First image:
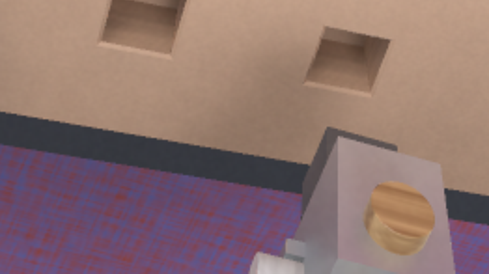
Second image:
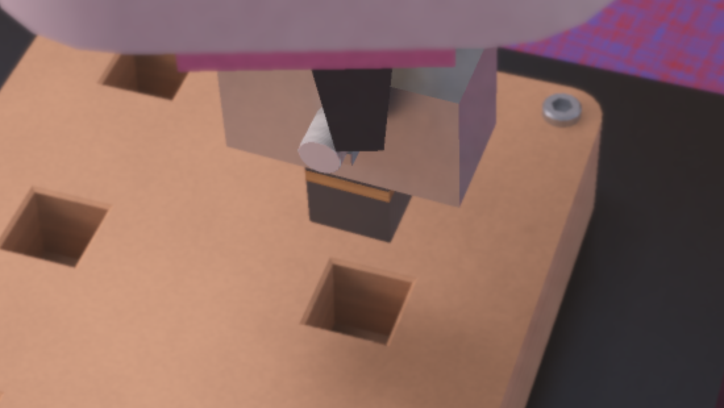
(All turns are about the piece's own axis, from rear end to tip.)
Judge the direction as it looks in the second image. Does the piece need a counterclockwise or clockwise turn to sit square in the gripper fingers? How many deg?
Counterclockwise, 20°

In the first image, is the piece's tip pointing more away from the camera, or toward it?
Away

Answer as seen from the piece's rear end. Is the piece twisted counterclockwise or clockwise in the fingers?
Clockwise

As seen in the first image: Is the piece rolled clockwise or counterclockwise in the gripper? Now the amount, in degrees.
Clockwise, 20°
